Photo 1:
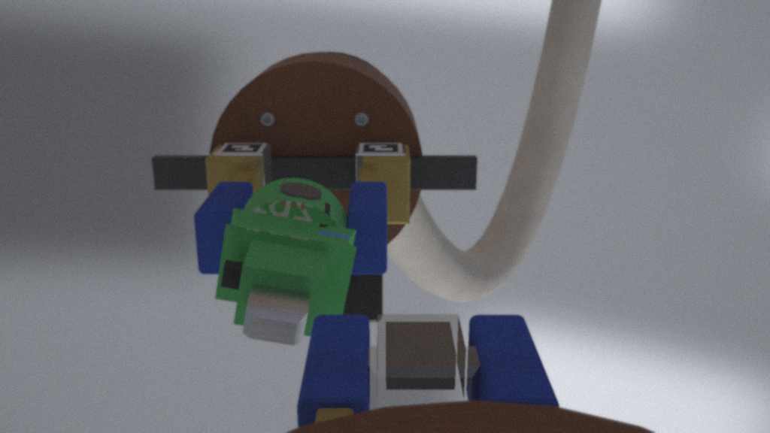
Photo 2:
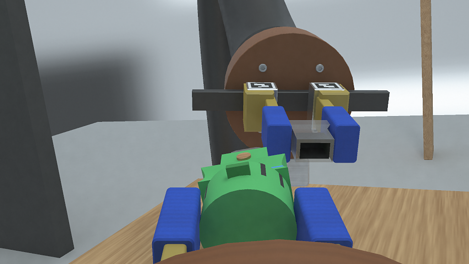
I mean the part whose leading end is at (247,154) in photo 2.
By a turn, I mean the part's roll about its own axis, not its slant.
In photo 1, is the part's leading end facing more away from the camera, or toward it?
toward

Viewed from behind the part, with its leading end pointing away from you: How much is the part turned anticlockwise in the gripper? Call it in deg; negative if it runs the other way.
12
